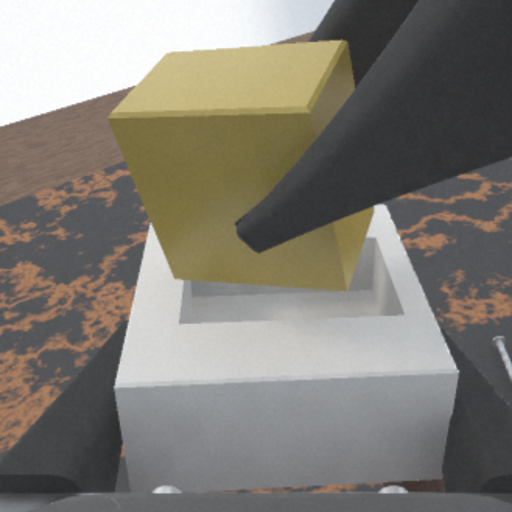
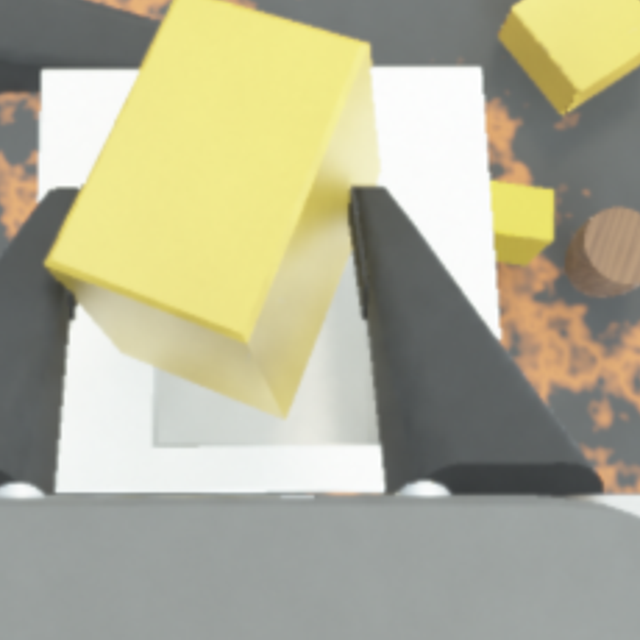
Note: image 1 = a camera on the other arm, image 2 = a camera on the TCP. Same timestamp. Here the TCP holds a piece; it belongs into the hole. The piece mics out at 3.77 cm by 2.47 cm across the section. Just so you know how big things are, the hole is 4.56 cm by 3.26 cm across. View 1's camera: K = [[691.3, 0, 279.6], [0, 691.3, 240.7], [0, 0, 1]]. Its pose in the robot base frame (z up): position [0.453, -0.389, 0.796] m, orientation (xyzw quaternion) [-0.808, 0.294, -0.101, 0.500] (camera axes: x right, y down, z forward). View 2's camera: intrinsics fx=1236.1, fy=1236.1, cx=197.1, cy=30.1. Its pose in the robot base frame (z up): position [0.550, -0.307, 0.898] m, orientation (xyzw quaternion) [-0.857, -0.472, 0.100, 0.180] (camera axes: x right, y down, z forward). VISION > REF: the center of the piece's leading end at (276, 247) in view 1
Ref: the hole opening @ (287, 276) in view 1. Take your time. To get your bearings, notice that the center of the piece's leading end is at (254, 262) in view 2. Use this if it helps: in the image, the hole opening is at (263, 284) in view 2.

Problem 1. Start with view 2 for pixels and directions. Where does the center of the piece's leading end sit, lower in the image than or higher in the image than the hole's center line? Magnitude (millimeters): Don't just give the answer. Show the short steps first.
Leading end at (254, 262), hole at (263, 284)
Gap along the axis ≈ 8.3 mm
Pushed straight in, it lands at (252, 267)
Its miss has a component of 16.5 px toward the top of the picture
Scale that way ≈ 6.85 px/mm
Offset = 16.5 / 6.85 = 2.4 mm
Final answer: Higher, 2.4 mm
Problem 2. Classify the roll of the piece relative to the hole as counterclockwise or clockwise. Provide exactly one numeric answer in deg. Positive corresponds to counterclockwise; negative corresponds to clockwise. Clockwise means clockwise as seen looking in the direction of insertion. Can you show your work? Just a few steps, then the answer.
Across its leading end, its midline runs from (180, 235) to (331, 290)
Matched to the hole, that would run from (174, 265) to (336, 258)
So it's rolled about 23° clockwise
Final answer: -23
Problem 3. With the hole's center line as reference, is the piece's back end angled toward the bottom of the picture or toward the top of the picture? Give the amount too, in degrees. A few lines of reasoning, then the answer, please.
Leading end at (254, 262)
30 mm back along its center line: (222, 183)
If it were straight, that would be at (261, 235)
The difference has a component of 53.5 px toward the top of the picture
At about 8.34 px/mm, that's 53.5 / 8.34 = 6.4 mm
Its back end leans asin(6.4 / 30) = 12° that way, so its leading end points toward the bottom of the picture
Final answer: Up, 12°
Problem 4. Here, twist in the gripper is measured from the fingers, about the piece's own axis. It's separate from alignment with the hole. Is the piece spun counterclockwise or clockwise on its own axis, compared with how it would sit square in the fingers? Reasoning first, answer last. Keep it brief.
Across its leading end, its midline runs from (180, 235) to (331, 290)
Square in the fingers, that would run from (173, 266) to (336, 257)
So it's rolled about 24° clockwise
Final answer: Clockwise
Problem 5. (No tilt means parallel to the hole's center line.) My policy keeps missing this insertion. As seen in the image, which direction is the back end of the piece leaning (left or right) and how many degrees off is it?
Left, 9 degrees
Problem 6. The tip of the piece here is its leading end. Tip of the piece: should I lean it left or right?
Left.
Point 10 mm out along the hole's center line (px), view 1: (287, 236)
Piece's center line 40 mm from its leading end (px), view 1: (228, 77)
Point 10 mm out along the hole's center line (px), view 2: (265, 278)
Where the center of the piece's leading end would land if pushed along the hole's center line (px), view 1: (276, 280)
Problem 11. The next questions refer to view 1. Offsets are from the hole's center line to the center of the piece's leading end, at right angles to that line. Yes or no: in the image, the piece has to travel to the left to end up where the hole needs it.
No
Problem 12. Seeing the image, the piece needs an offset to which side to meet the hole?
The right
